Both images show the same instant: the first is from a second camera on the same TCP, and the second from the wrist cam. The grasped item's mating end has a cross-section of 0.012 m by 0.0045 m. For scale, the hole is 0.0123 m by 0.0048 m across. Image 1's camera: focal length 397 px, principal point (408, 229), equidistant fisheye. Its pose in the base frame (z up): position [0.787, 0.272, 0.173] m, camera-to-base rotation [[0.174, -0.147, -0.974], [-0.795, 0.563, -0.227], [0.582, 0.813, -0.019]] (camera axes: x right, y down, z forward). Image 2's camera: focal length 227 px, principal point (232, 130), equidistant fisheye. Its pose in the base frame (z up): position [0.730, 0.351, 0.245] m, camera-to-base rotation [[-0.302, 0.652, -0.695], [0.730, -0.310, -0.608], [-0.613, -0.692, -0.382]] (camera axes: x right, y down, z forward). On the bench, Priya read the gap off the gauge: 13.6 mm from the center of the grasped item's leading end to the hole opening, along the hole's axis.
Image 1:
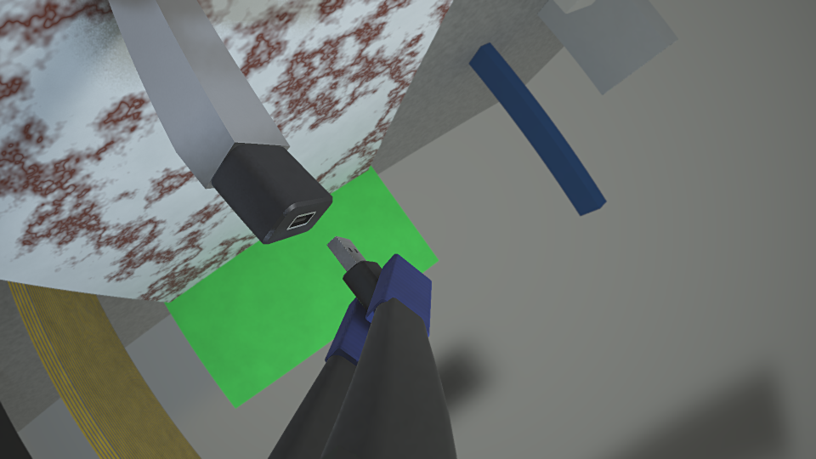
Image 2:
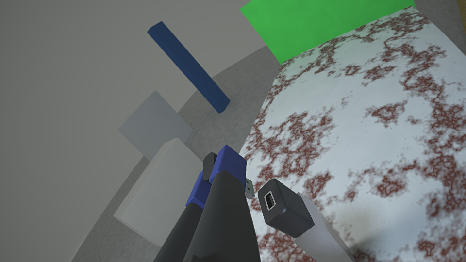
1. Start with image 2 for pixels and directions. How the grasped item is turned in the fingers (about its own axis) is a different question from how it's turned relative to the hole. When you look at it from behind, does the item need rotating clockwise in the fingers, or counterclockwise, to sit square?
counterclockwise
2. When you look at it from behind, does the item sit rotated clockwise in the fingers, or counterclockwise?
clockwise
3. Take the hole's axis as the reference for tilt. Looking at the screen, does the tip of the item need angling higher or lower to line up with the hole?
Lower
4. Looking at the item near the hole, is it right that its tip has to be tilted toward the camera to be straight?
Yes
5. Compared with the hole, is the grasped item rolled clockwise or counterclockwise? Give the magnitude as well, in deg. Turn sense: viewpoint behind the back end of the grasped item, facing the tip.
Clockwise, 11 deg
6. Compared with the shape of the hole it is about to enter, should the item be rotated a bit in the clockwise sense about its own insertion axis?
No
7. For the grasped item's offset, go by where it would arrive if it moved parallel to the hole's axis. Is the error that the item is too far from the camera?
Yes
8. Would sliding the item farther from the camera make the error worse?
Yes
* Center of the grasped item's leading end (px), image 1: (338, 241)
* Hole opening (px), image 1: (301, 220)
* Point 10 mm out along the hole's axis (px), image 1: (322, 241)
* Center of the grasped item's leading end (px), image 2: (251, 190)
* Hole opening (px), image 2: (269, 200)
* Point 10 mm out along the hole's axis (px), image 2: (258, 193)
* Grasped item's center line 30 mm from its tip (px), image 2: (216, 170)
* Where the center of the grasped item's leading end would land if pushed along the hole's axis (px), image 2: (265, 199)
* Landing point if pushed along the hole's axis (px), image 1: (310, 213)
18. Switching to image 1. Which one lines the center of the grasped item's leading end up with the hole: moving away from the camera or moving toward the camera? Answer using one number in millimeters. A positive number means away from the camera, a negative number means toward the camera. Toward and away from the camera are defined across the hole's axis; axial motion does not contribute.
-1.8
